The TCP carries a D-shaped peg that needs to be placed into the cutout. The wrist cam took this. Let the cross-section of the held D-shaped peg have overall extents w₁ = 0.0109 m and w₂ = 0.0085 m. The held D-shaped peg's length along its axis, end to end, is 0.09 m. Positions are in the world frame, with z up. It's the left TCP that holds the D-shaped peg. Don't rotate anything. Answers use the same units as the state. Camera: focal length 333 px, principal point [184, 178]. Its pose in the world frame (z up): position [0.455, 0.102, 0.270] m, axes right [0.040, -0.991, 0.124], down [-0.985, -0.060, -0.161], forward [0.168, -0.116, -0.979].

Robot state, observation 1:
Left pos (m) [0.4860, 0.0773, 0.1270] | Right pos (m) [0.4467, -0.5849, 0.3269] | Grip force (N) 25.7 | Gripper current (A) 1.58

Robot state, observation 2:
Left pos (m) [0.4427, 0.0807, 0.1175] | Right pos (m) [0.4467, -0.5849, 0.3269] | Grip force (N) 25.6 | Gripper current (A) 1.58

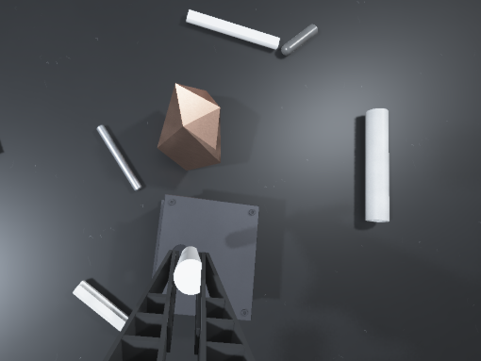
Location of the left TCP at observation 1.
[0.4860, 0.0773, 0.1270]

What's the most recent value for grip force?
25.6 N

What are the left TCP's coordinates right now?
[0.4427, 0.0807, 0.1175]

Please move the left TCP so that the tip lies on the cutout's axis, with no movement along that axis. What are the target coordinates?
[0.4415, 0.0816, 0.1175]
